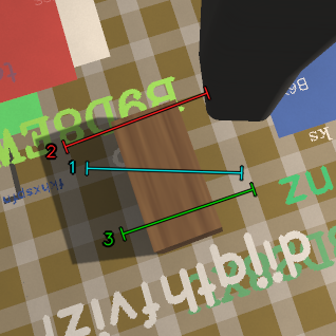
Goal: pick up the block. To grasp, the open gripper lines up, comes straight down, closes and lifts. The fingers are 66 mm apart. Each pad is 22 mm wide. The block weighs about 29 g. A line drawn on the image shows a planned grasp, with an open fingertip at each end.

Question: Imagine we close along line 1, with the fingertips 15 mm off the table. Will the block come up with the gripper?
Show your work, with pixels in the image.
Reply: Open fingertips: (87, 168) and (241, 173)
Way in: clear.
The fingers overlap it by 16 mm from their tips.
Width at the pads: 37 mm
Once gripped, the pads press on it head-on.
Weight: about 29 g
Center of mass: (169, 179), 4 mm horizontally from the middle of where it's gripped
The pads can hold that.
Answer: Yes.
